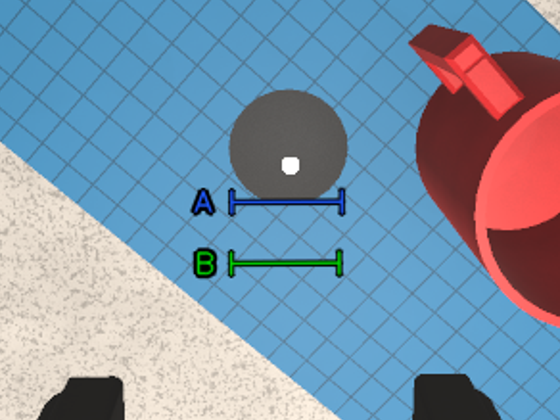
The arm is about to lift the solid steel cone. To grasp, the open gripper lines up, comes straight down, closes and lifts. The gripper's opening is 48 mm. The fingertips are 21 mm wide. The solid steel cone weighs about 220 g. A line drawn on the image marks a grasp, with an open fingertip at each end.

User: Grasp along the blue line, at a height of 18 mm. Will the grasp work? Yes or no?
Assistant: No
